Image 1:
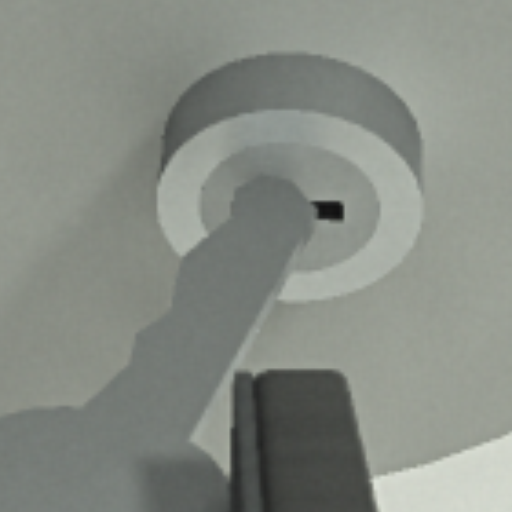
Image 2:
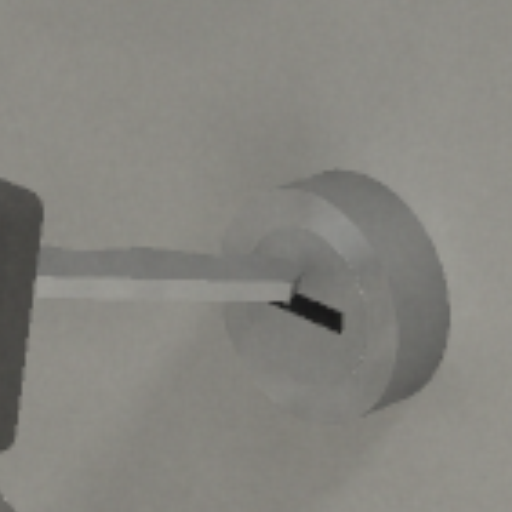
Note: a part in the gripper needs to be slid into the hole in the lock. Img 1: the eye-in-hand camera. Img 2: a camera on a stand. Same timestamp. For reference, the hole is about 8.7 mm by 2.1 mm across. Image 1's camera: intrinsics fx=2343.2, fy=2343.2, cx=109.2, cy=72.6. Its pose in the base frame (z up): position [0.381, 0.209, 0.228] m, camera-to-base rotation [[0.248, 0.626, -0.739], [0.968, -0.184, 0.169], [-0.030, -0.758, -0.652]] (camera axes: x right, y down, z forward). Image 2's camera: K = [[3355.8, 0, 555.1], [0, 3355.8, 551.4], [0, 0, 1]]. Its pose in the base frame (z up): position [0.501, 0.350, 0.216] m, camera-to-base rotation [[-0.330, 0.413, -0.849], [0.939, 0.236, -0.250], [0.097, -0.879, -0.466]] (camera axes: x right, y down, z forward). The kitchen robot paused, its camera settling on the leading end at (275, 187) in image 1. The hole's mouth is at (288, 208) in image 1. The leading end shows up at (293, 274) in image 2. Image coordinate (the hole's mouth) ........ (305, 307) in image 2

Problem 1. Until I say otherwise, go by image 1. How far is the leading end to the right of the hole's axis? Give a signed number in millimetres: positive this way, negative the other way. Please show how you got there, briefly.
Leading end at (275, 187), hole at (288, 208)
Gap along the axis ≈ 0.7 mm
Pushed straight in, it lands at (276, 181)
Its miss has a component of 14.3 px to the left
Scale that way ≈ 12.67 px/mm
Offset = 14.3 / 12.67 = 1.1 mm
So: -1.1

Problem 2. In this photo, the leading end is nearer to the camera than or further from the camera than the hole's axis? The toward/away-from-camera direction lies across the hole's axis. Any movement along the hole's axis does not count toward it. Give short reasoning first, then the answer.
Image 1: leading end at (275, 187), hole at (288, 208)
Image 2: leading end at (293, 274), hole at (305, 307)
Let g be the gap along the axis, d the offset away from image 1's camera, and s the offset to the right in image 1
s ≈ -1.1 mm
In image 1 it looks -1.6 mm out along the axis: 0.69 g + 0.72 d = -1.6
In image 2 it looks -3.0 mm across the axis (down is positive): 0.82 d + 0.58 s = -3.0
Solving: g = 0.7 mm, d = -2.9 mm
So: nearer

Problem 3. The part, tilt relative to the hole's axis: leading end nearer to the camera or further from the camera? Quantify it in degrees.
11° further

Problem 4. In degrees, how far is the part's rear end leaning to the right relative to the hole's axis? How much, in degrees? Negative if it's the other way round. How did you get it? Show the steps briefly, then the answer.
Leading end at (275, 187)
30 mm back along its center line: (144, 408)
If it were straight, that would be at (257, 486)
The difference has a component of 116.6 px to the left
At about 14.6 px/mm, that's 116.6 / 14.6 = 8.0 mm
Its rear end leans asin(8.0 / 30) = 15° that way, so its leading end points to the right
So: -15

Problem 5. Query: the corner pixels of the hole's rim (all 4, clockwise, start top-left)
(234, 196), (344, 201), (343, 220), (233, 216)

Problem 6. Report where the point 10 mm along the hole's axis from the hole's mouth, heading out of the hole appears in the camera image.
(284, 300)

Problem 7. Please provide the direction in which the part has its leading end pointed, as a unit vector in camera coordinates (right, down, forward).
[0.36, -0.46, 0.81]

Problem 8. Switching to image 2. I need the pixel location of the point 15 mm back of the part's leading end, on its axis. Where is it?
(144, 270)

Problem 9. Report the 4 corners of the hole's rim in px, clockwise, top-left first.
(269, 280), (343, 312), (342, 335), (268, 302)

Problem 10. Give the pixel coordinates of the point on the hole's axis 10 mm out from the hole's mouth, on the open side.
(224, 338)

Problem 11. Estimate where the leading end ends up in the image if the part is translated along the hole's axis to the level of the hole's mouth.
(298, 272)

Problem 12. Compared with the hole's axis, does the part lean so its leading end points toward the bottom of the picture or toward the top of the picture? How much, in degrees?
18° down
